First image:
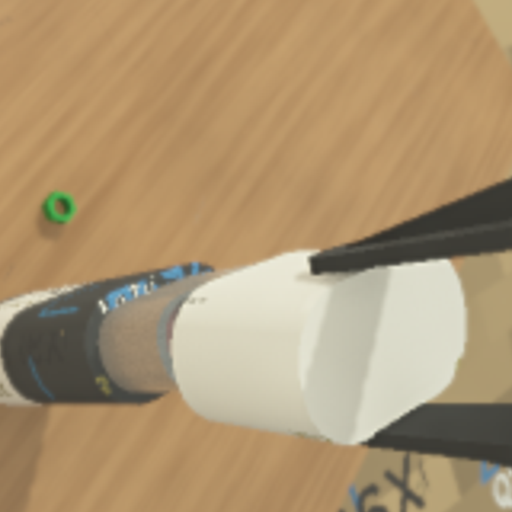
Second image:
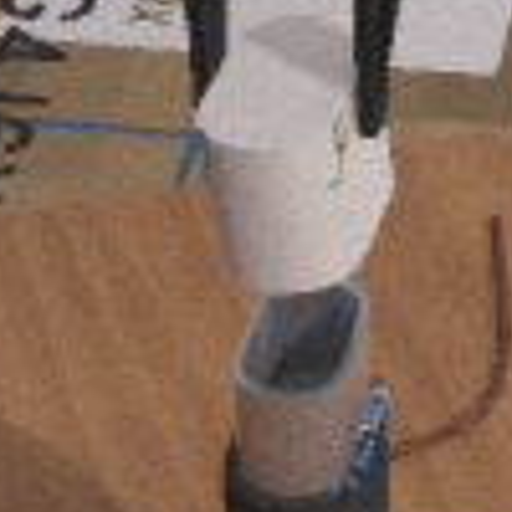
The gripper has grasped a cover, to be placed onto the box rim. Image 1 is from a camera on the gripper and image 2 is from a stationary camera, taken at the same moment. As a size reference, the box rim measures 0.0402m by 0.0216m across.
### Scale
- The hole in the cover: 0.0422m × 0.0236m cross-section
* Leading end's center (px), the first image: [262, 333]
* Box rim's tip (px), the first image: [230, 325]
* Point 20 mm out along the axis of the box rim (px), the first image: [291, 319]
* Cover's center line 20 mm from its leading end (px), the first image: [337, 338]
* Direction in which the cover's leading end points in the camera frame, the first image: [-0.71, -0.03, 0.71]
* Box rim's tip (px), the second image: [301, 334]
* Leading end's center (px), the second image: [309, 223]
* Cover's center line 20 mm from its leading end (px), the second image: [294, 135]
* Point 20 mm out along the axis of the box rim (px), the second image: [298, 249]
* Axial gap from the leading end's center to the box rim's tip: 20.1 mm
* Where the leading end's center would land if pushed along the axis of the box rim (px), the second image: [312, 308]
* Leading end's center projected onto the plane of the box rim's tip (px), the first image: [201, 338]
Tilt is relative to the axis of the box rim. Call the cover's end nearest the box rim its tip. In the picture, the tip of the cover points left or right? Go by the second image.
right
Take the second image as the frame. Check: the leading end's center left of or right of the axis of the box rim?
Right
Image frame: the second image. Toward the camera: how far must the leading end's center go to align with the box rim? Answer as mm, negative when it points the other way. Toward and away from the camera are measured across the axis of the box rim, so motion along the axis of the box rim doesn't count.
8.4
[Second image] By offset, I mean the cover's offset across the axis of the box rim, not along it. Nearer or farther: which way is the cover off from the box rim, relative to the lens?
Farther
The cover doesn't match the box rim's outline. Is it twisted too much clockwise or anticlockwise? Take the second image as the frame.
clockwise
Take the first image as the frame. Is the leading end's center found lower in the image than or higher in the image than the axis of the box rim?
Lower
